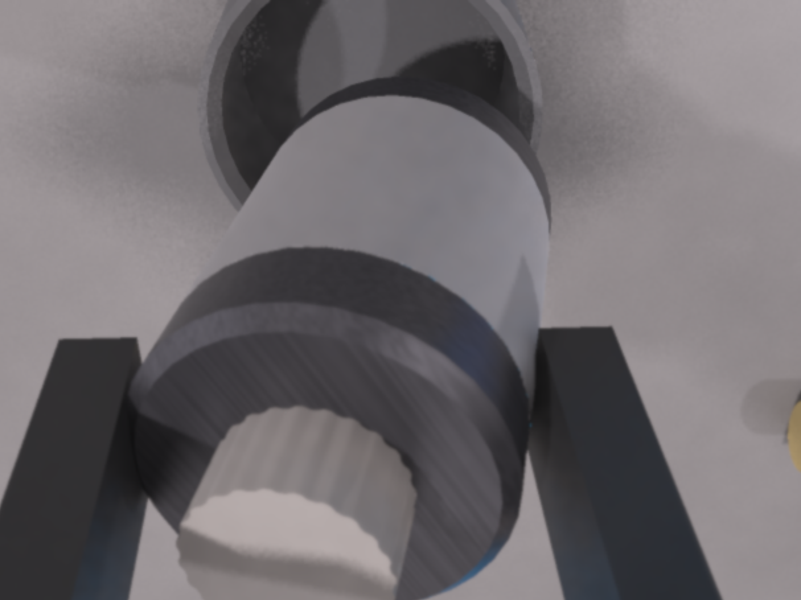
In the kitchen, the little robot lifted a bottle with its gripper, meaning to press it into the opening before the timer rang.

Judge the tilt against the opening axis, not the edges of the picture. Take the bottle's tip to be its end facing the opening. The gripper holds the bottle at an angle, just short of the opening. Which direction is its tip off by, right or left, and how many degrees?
Right, 10 degrees
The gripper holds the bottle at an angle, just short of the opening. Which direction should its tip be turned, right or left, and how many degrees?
Left, 10 degrees
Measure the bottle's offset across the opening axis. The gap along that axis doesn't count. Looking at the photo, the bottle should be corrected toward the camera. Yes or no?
Yes
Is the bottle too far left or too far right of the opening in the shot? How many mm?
Right, 6 mm
